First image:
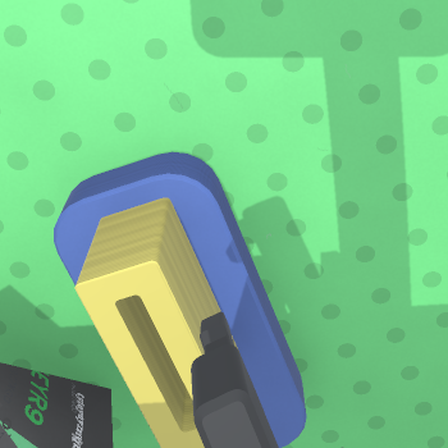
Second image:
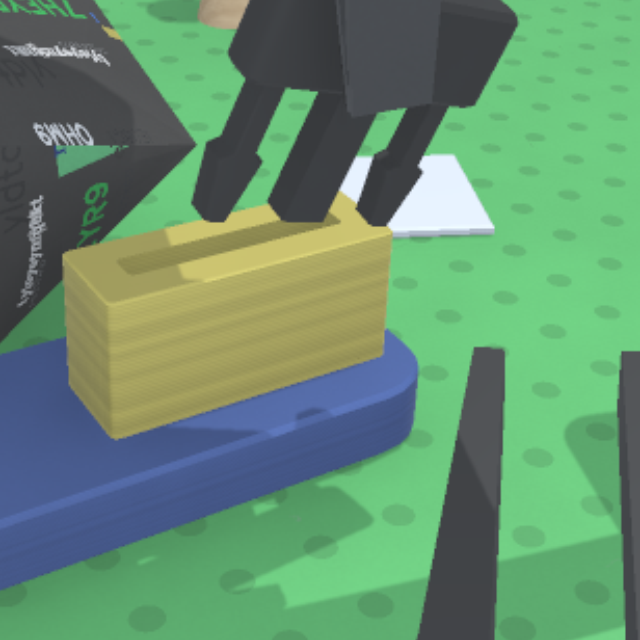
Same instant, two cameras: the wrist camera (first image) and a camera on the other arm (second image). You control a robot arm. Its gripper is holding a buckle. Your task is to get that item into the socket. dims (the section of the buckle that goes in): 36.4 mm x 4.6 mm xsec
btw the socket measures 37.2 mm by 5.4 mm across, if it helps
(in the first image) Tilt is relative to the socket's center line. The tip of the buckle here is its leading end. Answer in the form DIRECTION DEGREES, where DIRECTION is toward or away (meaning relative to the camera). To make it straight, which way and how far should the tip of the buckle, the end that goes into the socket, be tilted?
toward 20
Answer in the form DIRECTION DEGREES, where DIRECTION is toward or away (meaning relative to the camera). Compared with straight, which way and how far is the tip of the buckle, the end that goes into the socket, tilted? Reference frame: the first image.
away 20
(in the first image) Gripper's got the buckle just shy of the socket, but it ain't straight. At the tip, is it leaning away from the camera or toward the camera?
Away
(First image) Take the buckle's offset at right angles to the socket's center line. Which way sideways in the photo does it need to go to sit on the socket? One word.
left
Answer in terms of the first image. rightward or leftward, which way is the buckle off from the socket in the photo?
rightward
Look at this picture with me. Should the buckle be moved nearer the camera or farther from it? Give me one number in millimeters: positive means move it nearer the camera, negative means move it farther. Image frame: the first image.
-7.1 mm
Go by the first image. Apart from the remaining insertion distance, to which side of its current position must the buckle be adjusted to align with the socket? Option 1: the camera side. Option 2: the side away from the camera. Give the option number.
2
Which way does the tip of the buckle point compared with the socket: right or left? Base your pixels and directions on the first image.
Left
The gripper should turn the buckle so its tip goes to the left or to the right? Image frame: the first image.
So the tip goes to the right.
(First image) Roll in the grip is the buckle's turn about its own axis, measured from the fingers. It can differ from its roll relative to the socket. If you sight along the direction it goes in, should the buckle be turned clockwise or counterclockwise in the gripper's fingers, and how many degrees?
Clockwise, 19 degrees
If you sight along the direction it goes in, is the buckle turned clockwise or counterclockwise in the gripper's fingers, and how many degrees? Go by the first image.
Counterclockwise, 19 degrees
